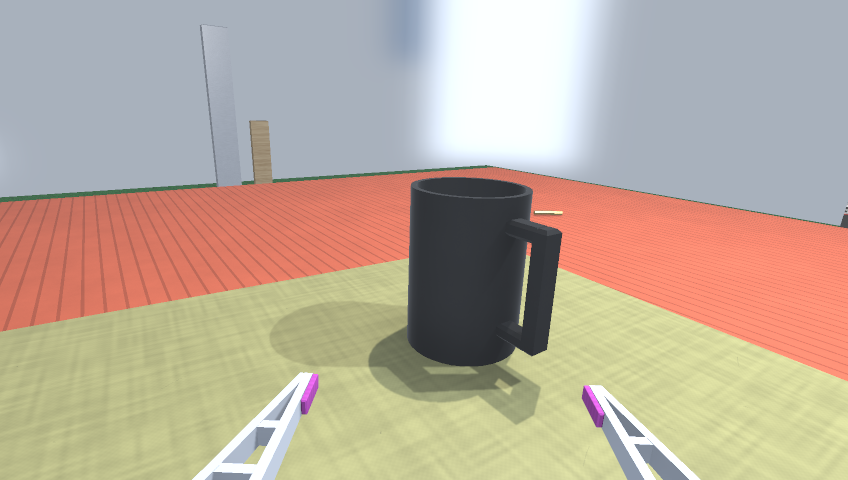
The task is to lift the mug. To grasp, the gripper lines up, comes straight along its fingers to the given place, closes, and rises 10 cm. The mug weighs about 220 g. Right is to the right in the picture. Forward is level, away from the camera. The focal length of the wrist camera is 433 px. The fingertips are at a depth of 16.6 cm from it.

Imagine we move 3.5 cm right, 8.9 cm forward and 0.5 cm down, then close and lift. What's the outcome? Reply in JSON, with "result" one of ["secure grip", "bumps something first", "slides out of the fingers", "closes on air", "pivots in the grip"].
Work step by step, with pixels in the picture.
Open fingertips: (414, 297) and (588, 304)
Their height above the table: 4.0 cm
Way in: clear.
The fingers overlap it by 2.5 cm from their tips.
Width at the pads: 6.1 cm
Once gripped, the pads press on it about 10° from head-on.
Weight: about 220 g
Center of mass: (471, 277)
The pads can hold that.
Answer: {"result": "secure grip"}
